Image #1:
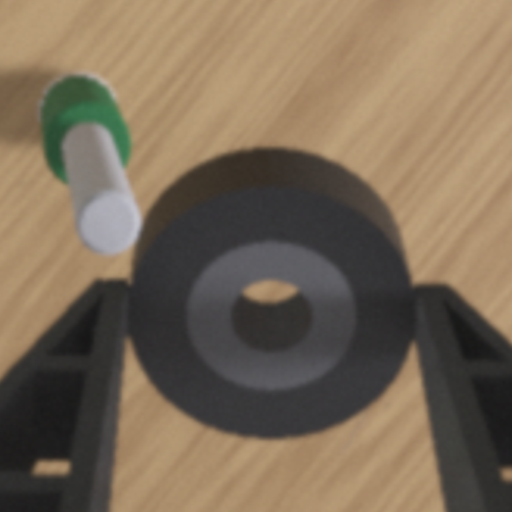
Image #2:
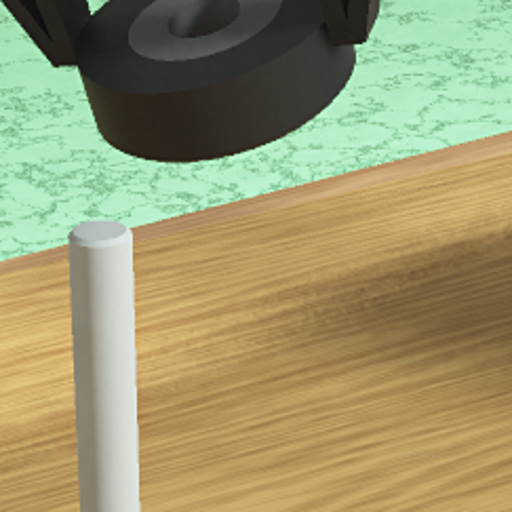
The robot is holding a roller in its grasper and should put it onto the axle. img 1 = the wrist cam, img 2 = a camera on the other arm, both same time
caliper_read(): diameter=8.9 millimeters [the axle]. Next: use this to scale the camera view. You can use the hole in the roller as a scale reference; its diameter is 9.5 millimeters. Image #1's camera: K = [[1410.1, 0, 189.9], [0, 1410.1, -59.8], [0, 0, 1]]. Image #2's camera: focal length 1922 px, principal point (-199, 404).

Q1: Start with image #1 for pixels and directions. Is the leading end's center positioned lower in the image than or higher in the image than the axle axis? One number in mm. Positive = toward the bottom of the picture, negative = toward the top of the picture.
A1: 0.8
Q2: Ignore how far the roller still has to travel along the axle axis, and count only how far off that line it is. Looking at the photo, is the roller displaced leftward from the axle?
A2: No
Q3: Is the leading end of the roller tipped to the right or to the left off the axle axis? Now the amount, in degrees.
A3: Right, 8°
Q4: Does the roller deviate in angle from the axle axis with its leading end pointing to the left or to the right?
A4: Right
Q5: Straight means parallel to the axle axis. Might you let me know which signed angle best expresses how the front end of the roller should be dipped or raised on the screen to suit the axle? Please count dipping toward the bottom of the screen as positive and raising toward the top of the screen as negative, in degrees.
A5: +16°
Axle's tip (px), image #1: (108, 224)
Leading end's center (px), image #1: (268, 267)
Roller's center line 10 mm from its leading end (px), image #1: (271, 312)
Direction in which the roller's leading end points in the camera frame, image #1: [0.03, -0.30, 0.95]
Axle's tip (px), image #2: (99, 230)
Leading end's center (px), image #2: (224, 89)
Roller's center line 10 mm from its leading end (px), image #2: (205, 23)
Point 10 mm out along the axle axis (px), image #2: (97, 162)
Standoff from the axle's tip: 22.1 mm
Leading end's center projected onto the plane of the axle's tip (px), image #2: (224, 247)
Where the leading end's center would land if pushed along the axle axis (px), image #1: (240, 226)
